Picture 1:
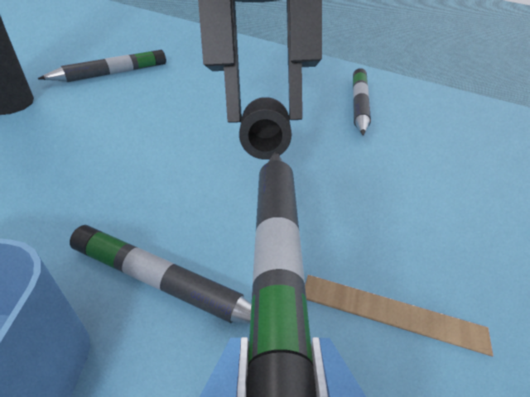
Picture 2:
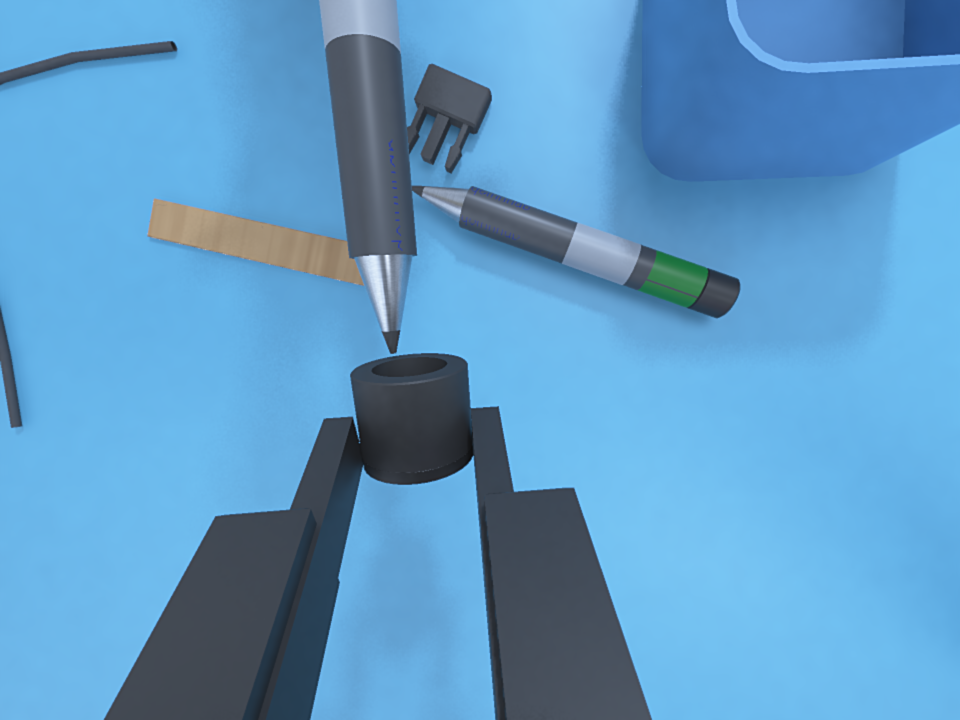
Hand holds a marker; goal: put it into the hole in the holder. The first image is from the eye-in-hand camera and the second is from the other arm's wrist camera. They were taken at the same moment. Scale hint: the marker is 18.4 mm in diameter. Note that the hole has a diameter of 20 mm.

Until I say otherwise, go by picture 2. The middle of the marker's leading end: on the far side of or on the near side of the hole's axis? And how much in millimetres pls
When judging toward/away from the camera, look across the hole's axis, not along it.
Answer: far side, 11.1 mm
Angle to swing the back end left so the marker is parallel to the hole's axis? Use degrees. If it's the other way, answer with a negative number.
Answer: 1.0
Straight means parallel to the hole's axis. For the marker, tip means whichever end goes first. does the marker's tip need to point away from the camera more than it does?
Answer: yes
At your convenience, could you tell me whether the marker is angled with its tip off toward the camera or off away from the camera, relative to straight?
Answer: Toward
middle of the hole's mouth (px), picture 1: (265, 135)
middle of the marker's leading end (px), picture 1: (275, 153)
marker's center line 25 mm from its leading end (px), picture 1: (276, 174)
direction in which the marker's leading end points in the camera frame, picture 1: [0.01, -0.57, 0.82]
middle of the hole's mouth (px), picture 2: (409, 366)
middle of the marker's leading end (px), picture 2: (393, 353)
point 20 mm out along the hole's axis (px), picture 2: (401, 290)
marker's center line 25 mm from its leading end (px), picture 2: (384, 264)
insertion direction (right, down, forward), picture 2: [0.06, 0.96, 0.27]
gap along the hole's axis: 1.6 mm
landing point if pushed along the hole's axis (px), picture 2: (393, 358)
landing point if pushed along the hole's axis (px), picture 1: (275, 152)
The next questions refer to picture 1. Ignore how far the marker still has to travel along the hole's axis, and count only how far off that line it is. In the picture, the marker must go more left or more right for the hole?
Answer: More left
